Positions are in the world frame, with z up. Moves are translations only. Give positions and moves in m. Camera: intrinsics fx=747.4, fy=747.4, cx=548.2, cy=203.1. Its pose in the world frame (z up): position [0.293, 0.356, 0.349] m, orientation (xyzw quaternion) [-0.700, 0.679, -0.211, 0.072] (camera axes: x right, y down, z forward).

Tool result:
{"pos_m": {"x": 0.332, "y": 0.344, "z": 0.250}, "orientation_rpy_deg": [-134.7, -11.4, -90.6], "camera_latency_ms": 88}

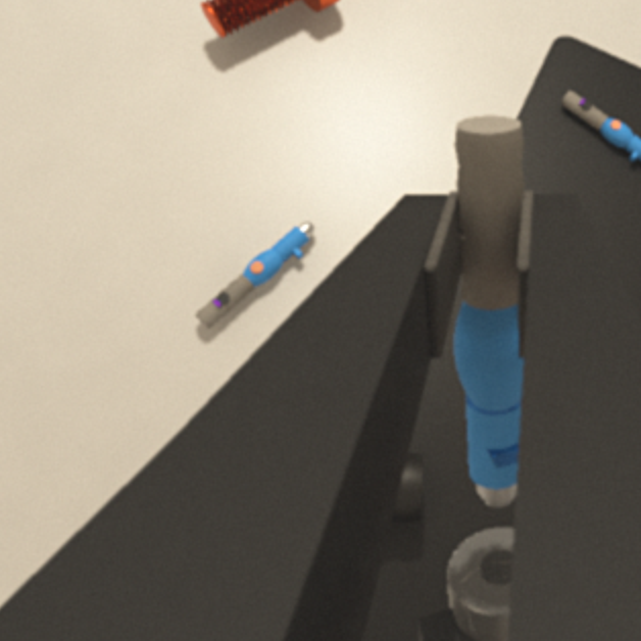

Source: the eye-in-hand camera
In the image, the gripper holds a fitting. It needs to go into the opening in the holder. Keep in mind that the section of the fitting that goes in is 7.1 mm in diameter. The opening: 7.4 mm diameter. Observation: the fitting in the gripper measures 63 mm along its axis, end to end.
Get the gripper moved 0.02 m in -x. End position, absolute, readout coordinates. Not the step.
{"x": 0.312, "y": 0.344, "z": 0.250}
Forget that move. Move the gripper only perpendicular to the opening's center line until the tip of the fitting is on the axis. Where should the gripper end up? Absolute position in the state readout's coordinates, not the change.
{"x": 0.332, "y": 0.344, "z": 0.250}
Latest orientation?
[-134.7, -11.4, -90.6]
